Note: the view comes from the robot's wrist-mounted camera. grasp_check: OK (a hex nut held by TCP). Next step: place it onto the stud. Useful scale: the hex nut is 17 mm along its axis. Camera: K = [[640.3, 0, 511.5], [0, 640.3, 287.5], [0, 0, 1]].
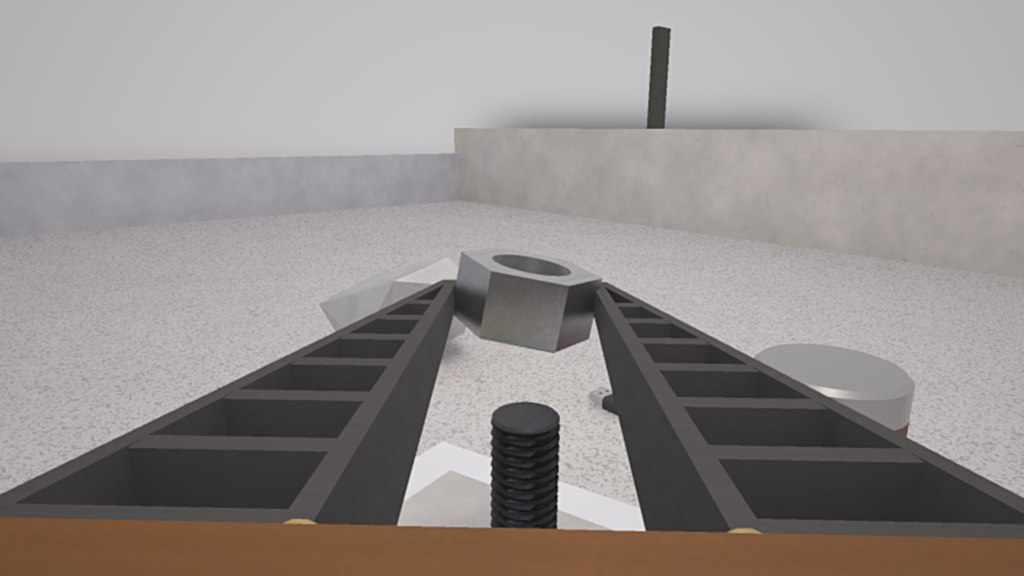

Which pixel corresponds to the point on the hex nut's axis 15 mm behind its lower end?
(530, 272)
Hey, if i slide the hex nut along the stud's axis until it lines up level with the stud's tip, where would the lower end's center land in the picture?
(518, 420)
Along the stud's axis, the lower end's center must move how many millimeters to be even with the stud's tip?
26.8 mm
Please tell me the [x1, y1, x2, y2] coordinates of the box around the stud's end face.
[493, 401, 557, 429]
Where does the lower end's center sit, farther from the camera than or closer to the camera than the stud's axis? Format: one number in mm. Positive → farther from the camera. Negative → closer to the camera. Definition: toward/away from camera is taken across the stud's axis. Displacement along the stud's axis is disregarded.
-3.7
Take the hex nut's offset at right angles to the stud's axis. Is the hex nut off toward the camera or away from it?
toward
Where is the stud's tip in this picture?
(525, 414)
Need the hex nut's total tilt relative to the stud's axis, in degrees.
9.8 degrees
